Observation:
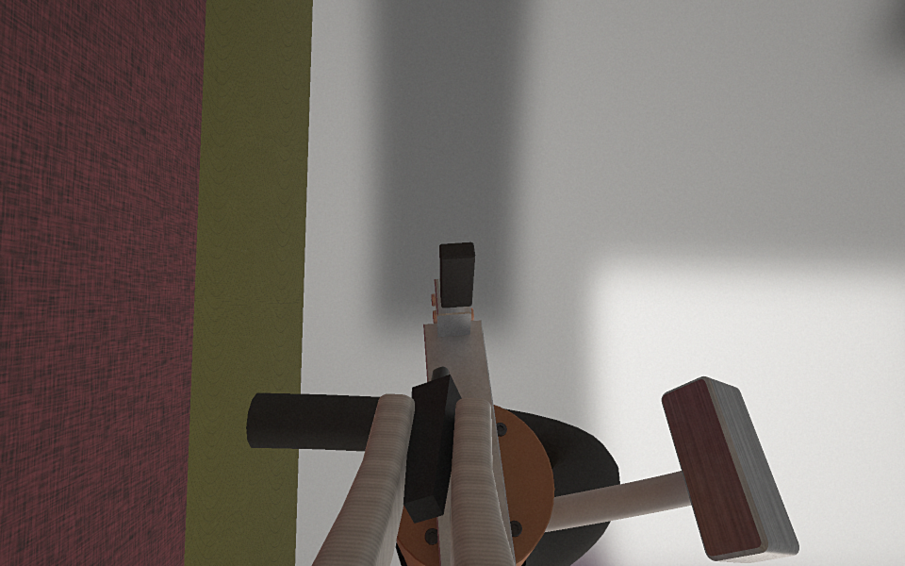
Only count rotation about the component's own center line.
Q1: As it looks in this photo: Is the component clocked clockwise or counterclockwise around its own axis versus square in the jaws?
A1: counterclockwise
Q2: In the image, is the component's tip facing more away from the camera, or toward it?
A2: away
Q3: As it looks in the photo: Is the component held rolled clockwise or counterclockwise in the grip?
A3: counterclockwise
